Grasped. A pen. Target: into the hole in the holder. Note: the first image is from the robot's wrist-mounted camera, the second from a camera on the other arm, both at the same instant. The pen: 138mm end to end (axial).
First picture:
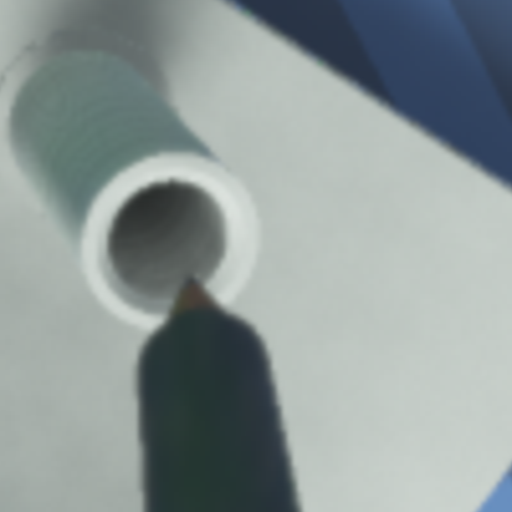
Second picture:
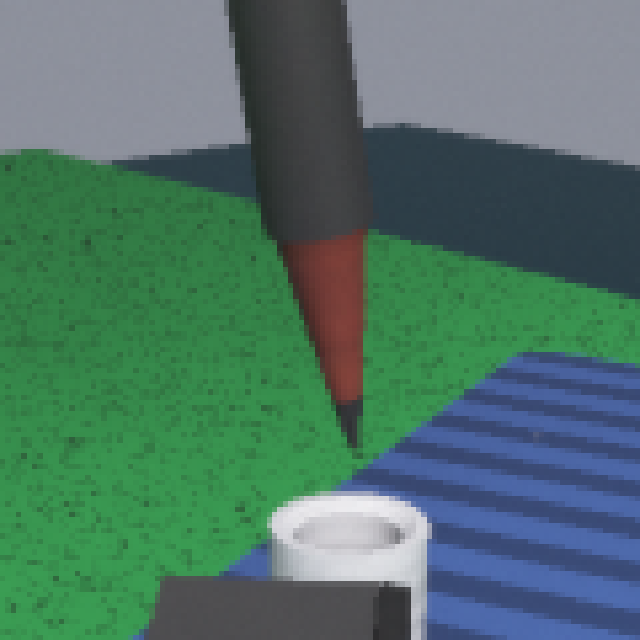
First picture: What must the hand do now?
Tilt the pen's rear end 10 degrees to the right, pivoting on its leading end. Move the pen 0.09 cm toward the top of the picture. Then slide it straight in.
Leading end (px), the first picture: (191, 281)
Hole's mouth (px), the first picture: (171, 243)
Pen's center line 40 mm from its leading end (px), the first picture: (213, 450)
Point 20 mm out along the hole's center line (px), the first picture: (223, 312)
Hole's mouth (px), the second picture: (348, 523)
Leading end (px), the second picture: (354, 448)
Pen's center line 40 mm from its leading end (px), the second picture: (292, 46)
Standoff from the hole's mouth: 0.84 cm
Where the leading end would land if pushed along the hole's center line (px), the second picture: (353, 526)
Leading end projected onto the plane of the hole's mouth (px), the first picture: (170, 253)
